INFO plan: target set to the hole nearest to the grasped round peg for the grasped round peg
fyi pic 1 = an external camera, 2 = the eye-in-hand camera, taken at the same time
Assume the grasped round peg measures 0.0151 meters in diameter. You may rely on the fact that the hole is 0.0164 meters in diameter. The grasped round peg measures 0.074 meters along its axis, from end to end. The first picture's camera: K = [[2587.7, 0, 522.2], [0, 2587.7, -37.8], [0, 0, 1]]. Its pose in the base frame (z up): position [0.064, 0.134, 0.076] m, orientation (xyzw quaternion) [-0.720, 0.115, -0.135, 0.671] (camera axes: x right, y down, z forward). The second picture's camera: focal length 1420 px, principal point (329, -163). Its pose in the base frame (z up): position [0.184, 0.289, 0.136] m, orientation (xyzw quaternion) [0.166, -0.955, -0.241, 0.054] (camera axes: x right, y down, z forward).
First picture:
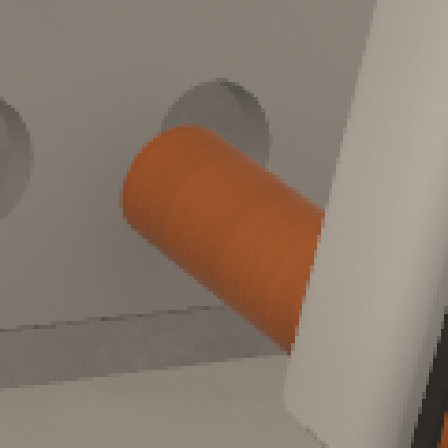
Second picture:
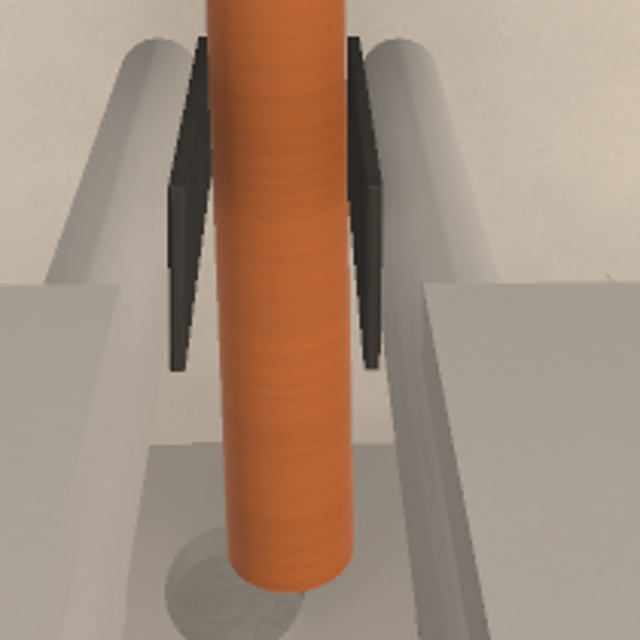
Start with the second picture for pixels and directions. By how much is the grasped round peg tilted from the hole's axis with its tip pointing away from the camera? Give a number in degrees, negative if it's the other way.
-16

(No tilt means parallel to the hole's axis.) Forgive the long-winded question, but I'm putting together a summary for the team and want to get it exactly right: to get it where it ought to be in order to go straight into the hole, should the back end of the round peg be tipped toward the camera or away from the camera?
Toward

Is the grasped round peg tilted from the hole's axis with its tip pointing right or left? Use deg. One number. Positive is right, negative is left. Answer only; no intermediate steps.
1

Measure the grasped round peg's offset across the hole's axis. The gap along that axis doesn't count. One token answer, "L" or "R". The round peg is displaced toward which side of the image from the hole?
R

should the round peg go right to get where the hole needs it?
no

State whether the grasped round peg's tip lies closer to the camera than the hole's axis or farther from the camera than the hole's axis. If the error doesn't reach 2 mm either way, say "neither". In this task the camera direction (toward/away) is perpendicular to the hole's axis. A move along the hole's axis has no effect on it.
Farther

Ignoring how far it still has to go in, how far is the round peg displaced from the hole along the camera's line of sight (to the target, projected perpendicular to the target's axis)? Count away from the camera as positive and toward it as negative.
+3.5 mm
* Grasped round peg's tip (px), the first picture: (176, 183)
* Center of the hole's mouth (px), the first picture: (213, 147)
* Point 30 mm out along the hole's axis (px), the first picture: (357, 181)
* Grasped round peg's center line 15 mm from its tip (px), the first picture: (245, 234)
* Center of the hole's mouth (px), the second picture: (234, 586)
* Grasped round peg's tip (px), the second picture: (290, 545)
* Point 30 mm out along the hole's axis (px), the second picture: (230, 411)
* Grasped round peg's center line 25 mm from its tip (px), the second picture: (285, 358)
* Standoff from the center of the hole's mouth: 2.2 mm
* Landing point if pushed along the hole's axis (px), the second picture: (290, 557)
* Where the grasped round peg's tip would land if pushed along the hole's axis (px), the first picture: (166, 180)

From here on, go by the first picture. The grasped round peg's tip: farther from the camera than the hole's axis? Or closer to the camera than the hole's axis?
Closer
